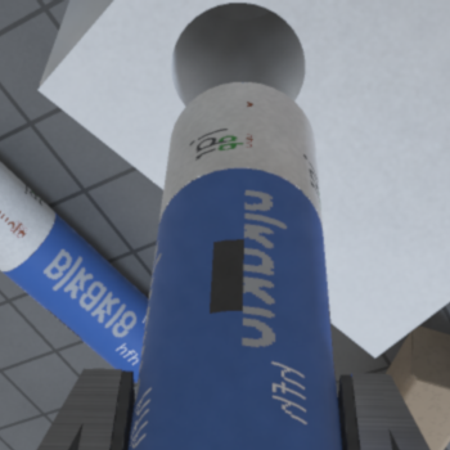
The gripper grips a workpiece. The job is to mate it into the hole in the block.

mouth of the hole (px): (238, 69)
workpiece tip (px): (242, 149)
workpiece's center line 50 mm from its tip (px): (235, 415)
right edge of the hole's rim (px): (305, 70)
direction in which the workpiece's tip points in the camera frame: [0.03, -0.65, 0.76]
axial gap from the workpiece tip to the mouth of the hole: 27.9 mm
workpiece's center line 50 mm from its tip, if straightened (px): (238, 415)
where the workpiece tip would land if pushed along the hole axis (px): (244, 58)
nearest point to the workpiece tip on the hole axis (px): (235, 161)
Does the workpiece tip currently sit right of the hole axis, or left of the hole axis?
right
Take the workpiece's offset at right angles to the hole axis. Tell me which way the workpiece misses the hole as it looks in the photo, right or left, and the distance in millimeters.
Right, 0.8 millimeters
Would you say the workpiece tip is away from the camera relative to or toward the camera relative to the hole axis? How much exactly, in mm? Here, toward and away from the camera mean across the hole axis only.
toward, 1.7 mm
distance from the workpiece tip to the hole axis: 1.9 mm
